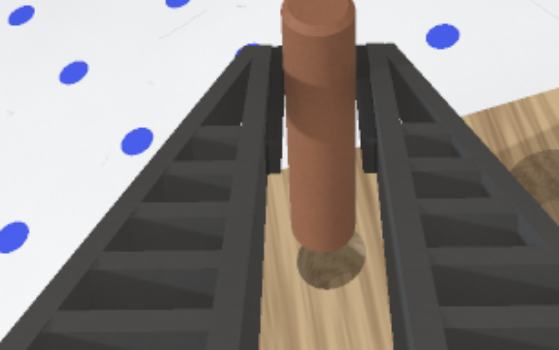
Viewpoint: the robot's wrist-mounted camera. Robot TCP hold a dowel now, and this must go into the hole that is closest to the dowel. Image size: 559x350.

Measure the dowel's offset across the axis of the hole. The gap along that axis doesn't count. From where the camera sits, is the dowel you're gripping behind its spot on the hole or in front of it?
In front
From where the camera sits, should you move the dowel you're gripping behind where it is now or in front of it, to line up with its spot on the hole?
Behind
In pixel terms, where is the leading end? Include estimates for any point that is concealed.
[323, 227]
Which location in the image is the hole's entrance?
[331, 256]
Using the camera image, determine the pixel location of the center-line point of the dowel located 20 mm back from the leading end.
[320, 128]
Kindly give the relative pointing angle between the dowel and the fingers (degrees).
72
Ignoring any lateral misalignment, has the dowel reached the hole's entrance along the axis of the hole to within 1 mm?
No
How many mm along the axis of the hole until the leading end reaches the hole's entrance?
7.3 mm
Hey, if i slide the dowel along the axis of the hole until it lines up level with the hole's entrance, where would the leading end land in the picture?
[335, 259]
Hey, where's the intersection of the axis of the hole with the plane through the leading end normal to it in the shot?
[318, 225]
